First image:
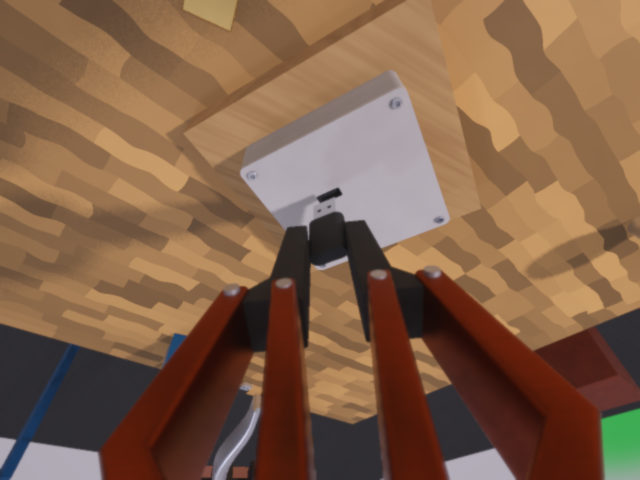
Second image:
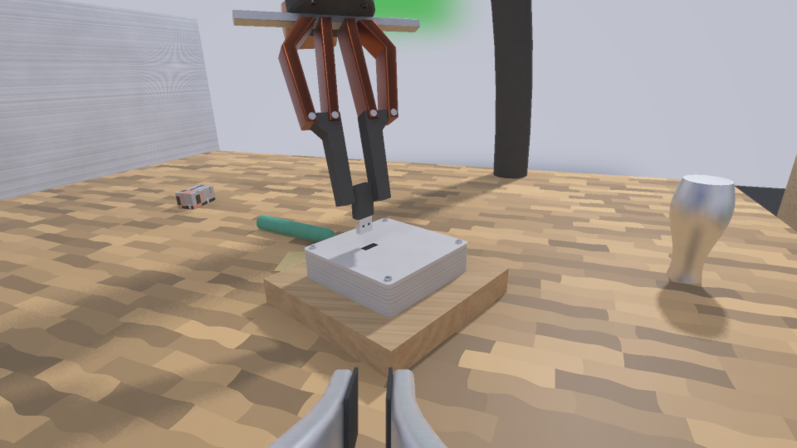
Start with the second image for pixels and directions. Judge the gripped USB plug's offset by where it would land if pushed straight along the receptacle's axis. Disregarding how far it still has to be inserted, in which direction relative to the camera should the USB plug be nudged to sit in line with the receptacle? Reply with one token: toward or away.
toward
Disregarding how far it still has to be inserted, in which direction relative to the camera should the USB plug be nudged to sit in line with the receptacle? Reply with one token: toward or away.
toward
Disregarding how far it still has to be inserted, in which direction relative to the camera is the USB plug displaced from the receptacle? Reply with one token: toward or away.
away
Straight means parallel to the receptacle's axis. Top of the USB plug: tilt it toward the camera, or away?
Away
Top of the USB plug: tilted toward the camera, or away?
Toward
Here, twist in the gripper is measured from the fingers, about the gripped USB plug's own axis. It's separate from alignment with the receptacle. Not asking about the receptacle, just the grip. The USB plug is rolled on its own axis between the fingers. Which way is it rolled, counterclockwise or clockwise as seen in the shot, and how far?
Counterclockwise, 23°
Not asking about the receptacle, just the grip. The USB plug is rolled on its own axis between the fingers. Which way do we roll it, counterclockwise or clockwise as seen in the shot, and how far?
Clockwise, 23°
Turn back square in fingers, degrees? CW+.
+23°
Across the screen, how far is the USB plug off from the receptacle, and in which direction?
3 mm to the left
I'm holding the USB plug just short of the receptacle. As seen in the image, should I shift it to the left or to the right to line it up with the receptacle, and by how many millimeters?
To the right, 3 mm
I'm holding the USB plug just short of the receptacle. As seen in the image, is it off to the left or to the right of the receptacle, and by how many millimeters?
To the left, 3 mm
